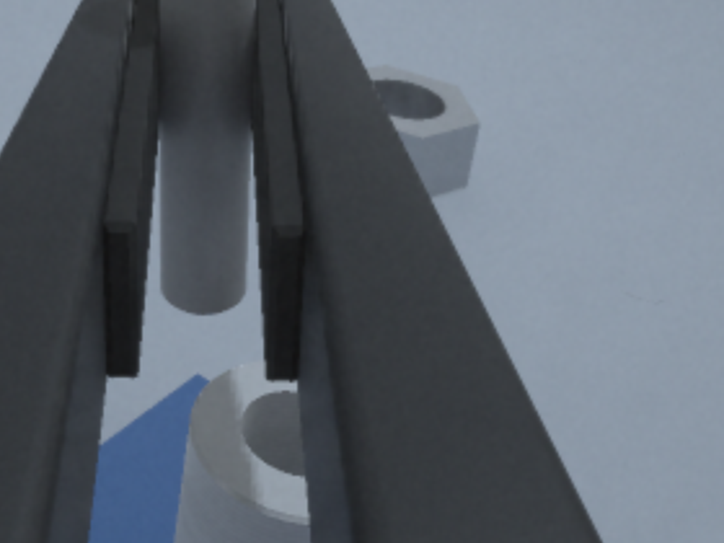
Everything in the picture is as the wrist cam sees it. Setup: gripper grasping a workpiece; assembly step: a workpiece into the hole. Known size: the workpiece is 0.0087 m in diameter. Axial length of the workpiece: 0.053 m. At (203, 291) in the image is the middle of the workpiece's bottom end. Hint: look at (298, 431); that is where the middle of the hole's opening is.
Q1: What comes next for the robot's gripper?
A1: Tilt the workpiece's upper end 5° right and 5° to the far side, pivoting on its tip. Shift the workpiece 11.1 mm right and 8.4 mm to the near side. Then guide it straight in.
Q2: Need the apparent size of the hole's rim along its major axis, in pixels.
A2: 117 px
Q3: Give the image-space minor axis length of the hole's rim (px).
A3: 82 px
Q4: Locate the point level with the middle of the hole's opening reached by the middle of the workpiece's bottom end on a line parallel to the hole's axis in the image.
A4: (195, 351)
